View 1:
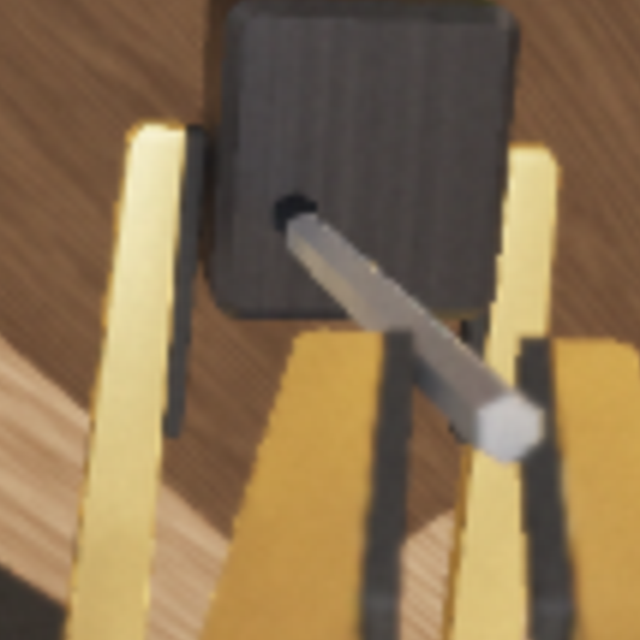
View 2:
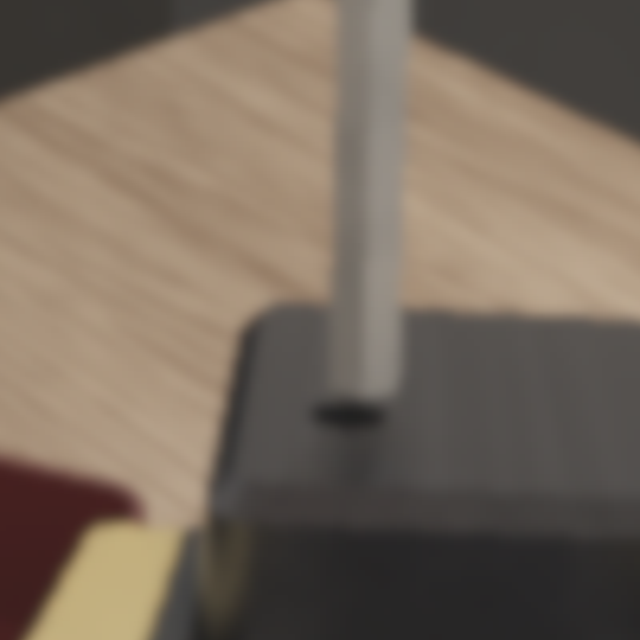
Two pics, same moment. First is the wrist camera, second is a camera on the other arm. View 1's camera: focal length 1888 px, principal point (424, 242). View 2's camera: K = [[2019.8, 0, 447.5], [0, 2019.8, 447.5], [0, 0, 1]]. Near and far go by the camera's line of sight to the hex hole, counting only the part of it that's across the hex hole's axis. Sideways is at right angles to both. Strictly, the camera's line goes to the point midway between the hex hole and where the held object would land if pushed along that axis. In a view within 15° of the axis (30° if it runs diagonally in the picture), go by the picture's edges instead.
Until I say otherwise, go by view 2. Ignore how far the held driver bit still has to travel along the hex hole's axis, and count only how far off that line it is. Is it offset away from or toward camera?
Toward

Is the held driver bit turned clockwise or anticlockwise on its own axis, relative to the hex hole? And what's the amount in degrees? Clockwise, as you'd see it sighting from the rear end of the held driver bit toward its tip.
Hard to tell from this view: probably between 27.0° clockwise and 5.0° anticlockwise. I'd look again from closer, or from another side.

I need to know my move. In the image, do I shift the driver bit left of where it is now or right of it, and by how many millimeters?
Left of it, 0.8 mm

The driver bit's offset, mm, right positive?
0.8 mm

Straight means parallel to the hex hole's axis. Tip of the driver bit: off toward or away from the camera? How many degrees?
Toward, 7.4°

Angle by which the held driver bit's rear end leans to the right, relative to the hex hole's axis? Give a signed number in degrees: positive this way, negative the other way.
-1.0
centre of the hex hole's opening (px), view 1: (294, 215)
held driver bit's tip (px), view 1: (305, 234)
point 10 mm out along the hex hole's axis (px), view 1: (312, 244)
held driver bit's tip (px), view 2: (363, 392)
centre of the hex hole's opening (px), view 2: (348, 415)
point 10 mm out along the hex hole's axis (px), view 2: (355, 245)
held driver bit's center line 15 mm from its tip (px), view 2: (370, 121)
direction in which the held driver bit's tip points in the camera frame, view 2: [-0.04, 0.96, 0.27]
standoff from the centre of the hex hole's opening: 1.9 mm
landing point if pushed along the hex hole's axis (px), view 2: (362, 424)
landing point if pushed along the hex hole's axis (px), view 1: (302, 228)
